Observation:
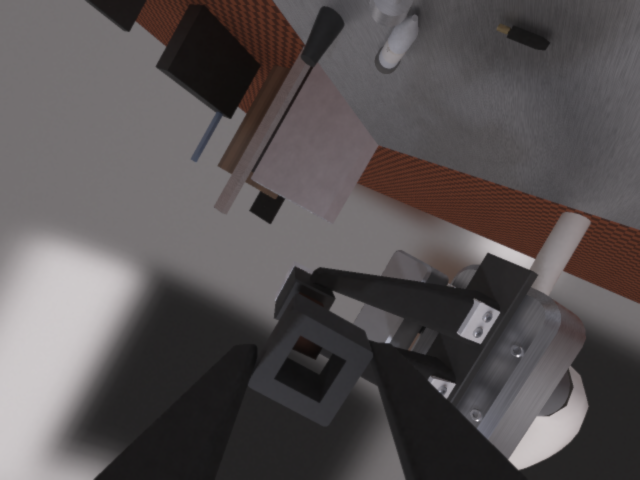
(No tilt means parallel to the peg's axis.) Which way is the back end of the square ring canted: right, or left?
It's canted left.
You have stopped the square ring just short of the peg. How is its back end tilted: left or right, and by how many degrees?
Left, 5°
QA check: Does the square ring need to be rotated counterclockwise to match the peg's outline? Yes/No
Yes
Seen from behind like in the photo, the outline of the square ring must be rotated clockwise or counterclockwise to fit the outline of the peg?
counterclockwise
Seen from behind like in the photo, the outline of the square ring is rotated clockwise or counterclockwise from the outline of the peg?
clockwise
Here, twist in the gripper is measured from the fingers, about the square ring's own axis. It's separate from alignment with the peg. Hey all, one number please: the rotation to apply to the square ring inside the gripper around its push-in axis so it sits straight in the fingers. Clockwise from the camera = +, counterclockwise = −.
-31°
